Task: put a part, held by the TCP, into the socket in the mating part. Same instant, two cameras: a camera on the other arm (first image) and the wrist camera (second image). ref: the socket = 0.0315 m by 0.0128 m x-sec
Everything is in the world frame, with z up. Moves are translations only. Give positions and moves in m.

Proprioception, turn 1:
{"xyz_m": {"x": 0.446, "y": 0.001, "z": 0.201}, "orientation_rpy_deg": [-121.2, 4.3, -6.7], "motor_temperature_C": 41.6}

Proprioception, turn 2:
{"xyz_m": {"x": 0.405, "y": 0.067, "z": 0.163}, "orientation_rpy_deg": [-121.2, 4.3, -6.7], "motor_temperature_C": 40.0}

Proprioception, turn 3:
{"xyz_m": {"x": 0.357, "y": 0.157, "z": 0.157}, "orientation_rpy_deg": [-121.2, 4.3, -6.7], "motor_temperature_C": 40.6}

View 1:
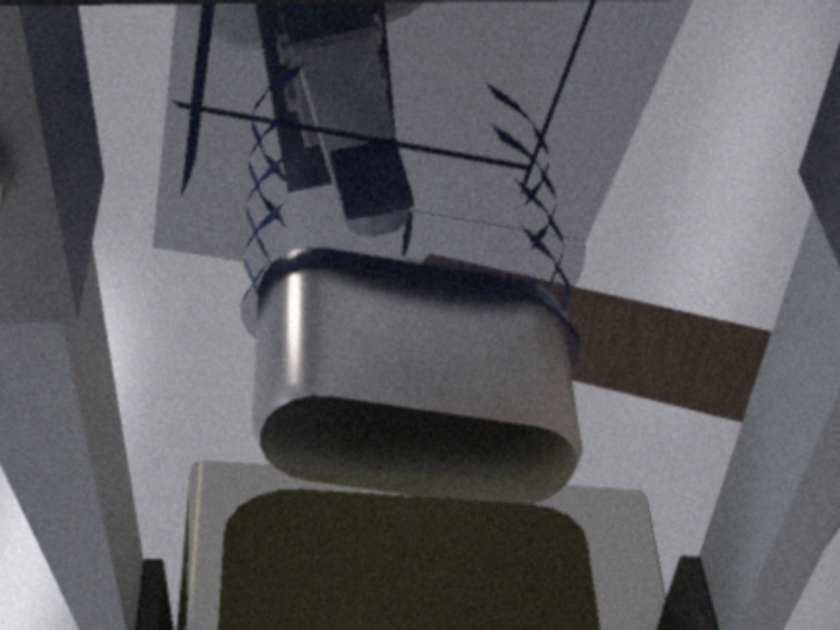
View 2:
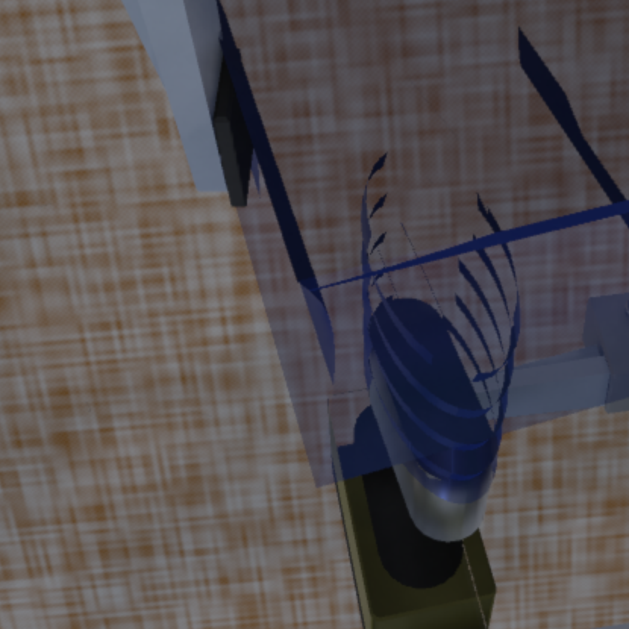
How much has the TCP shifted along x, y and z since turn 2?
{"x": -0.048, "y": 0.090, "z": -0.006}
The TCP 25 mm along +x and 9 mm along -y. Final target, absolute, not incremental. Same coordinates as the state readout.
{"x": 0.382, "y": 0.148, "z": 0.157}
